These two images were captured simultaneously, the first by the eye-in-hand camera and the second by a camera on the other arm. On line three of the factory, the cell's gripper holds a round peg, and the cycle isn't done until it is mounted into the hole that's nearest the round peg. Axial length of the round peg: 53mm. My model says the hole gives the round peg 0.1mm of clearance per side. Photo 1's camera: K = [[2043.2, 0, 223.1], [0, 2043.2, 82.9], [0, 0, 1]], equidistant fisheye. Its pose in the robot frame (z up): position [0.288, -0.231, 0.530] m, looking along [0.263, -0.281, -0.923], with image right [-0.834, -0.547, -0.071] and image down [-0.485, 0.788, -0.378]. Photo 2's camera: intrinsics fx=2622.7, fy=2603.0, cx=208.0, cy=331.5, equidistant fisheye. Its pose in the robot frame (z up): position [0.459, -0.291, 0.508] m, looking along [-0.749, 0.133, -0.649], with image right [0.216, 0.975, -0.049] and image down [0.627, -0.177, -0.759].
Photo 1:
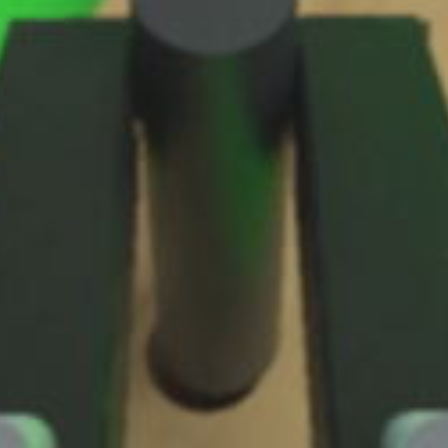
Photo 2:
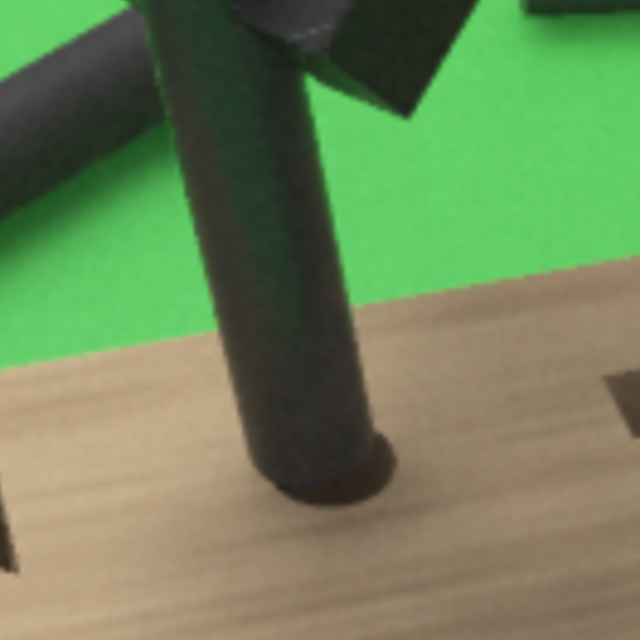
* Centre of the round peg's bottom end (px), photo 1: (219, 336)
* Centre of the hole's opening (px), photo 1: (206, 353)
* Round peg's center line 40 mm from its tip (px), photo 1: (215, 90)
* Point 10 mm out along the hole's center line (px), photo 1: (195, 319)
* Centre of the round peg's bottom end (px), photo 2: (311, 441)
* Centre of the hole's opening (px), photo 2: (331, 462)
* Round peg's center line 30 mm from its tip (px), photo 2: (243, 128)
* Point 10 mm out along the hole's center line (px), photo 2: (328, 361)
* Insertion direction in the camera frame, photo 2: [0.05, 0.76, 0.65]
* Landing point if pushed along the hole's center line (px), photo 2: (311, 460)
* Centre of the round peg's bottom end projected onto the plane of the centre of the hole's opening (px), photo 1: (221, 343)
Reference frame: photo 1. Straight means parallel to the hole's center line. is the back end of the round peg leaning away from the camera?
yes
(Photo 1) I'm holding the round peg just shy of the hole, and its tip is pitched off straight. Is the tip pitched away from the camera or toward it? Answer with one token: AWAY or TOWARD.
TOWARD
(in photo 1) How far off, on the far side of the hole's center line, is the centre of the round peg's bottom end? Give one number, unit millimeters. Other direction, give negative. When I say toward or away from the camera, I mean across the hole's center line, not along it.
0.5
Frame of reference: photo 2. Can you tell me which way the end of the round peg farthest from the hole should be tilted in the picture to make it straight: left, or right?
Right
